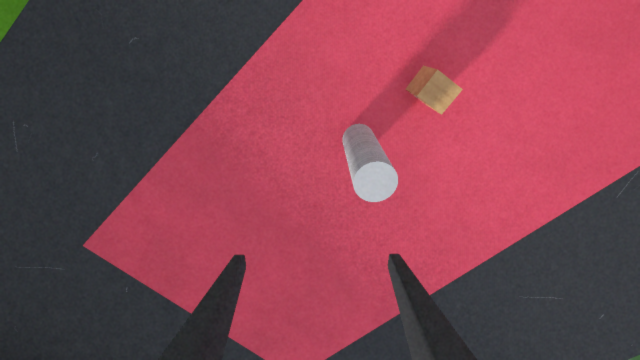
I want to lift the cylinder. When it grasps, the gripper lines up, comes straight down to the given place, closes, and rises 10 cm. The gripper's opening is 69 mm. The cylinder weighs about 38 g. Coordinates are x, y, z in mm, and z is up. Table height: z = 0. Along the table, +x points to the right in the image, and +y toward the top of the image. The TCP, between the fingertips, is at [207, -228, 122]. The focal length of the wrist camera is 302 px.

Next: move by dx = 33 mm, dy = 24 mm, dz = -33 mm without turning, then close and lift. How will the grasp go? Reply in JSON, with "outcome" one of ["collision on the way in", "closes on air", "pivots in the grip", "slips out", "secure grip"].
{"outcome": "closes on air"}

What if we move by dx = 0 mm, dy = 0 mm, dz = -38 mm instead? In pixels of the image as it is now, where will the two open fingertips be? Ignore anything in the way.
[259, 217] and [374, 217]

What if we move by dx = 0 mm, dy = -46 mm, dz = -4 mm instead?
[255, 321] and [378, 320]
